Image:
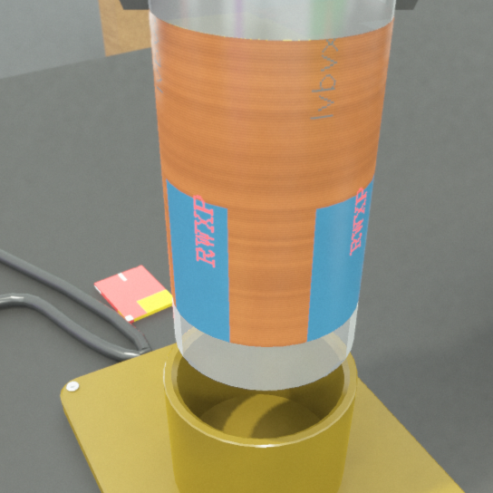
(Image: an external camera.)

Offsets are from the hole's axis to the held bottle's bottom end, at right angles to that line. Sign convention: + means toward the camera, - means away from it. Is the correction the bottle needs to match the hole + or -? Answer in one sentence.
The correction is -.

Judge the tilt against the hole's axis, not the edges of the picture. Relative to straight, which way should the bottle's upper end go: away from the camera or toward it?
Its upper end should go toward the camera.

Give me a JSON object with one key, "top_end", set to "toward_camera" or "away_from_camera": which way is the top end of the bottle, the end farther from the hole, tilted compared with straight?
{"top_end": "away_from_camera"}

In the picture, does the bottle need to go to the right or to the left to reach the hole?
It needs to go to the left.

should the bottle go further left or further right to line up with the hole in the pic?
further left
